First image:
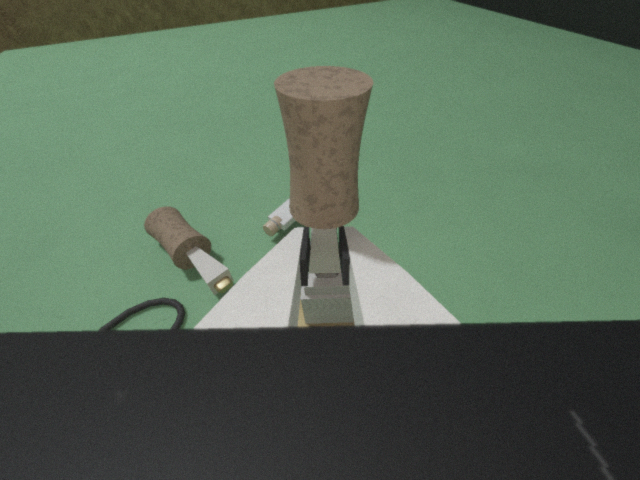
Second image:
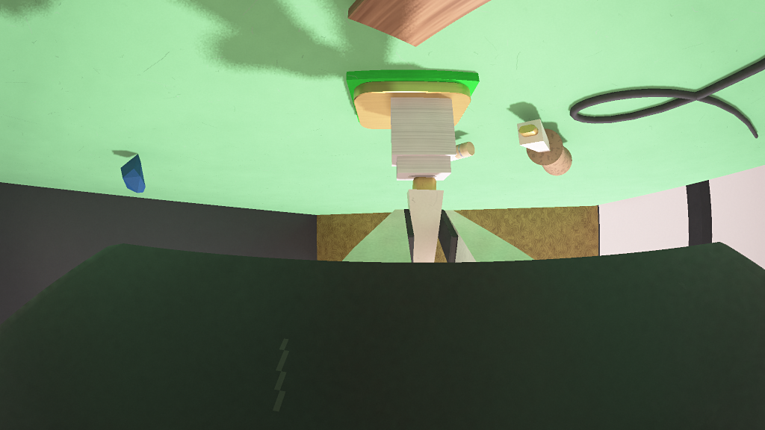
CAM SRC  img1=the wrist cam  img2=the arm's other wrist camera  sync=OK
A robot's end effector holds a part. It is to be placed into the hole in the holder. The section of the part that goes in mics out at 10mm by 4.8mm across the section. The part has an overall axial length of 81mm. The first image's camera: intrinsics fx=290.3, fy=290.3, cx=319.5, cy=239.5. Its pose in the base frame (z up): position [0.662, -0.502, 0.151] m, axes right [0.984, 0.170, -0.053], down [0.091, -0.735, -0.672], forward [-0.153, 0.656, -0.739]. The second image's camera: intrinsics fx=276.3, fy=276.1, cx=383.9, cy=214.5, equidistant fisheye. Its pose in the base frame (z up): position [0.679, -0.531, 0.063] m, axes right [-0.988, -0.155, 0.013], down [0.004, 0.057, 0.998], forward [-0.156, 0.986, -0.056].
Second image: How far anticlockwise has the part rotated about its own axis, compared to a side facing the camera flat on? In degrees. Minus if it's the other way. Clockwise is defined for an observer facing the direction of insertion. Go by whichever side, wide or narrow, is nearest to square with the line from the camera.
-7

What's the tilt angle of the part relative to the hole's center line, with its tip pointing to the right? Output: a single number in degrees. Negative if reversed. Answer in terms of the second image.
+2

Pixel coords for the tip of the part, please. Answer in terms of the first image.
(324, 269)

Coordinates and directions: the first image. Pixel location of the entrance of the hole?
(326, 272)

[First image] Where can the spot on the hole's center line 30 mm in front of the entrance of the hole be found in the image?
(324, 226)

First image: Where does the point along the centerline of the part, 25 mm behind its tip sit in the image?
(324, 232)

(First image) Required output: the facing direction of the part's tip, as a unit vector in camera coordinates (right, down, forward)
[0.01, 0.68, 0.73]

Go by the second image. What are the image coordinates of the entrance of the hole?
(422, 176)

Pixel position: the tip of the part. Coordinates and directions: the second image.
(424, 177)

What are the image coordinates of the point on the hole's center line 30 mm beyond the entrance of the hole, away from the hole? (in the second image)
(423, 249)

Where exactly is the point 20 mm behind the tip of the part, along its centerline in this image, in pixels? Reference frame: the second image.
(423, 225)

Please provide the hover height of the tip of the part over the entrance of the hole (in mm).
0

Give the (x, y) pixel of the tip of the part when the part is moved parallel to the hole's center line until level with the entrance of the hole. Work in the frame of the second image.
(424, 177)

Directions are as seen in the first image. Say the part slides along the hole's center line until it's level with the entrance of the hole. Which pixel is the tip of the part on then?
(324, 270)
